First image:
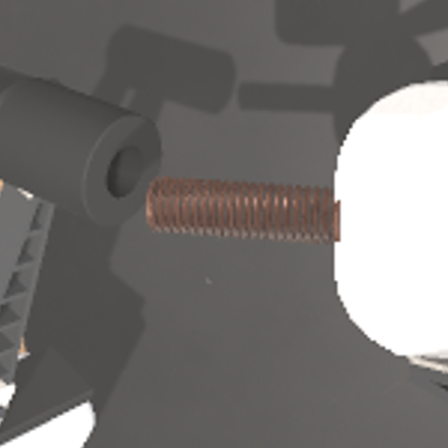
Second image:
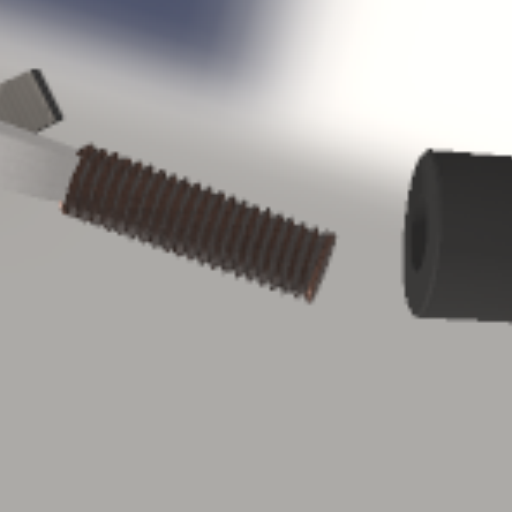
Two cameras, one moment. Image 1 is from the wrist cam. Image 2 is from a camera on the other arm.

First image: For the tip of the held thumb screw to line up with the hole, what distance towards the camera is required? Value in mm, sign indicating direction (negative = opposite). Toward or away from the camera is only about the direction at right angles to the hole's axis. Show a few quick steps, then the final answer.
The first image: tip at (156, 203), hole at (125, 171)
The second image: tip at (324, 268), hole at (419, 233)
Let g be the gap along the axis, d the offset away from the first image's camera, and s the offset downward in the first image
s ≈ 3.2 mm
In the first image it looks 7.1 mm out along the axis: 0.8 g + 0.6 d - 0.01 s = 7.1
In the second image it looks 5.4 mm across the axis (down is positive): -0.91 d + 0.41 s = 5.4
Solving: g = 12.3 mm, d = -4.5 mm
So: -4.5
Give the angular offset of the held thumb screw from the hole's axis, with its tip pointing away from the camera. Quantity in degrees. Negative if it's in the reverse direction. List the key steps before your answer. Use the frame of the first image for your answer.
If it were straight, the held thumb screw would be seen about 56° from end-on
It's seen about 67° from end-on
Its tail end leans 67 - 56 = 11° farther from the camera, so its tip points closer to the camera
So: -11
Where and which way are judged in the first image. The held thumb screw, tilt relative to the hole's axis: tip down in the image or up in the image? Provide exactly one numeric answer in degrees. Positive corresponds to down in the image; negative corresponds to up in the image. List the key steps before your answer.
Tip at (156, 203)
30 mm back along its center line: (323, 215)
If it were straight, that would be at (299, 263)
The difference has a component of 54.3 px up in the image
At about 6.13 px/mm, that's 54.3 / 6.13 = 8.9 mm
Its tail end leans asin(8.9 / 30) = 17° that way, so its tip points down in the image
So: +17
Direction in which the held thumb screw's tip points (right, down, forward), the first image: [-0.95, -0.07, 0.29]
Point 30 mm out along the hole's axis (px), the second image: (184, 216)
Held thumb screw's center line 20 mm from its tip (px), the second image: (176, 215)
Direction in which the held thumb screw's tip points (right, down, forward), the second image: [0.94, 0.34, -0.01]
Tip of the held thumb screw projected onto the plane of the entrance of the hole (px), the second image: (417, 274)
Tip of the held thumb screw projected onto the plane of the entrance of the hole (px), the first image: (104, 182)
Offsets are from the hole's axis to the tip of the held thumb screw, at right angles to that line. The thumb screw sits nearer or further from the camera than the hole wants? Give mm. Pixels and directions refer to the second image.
Nearer, 1.0 mm.
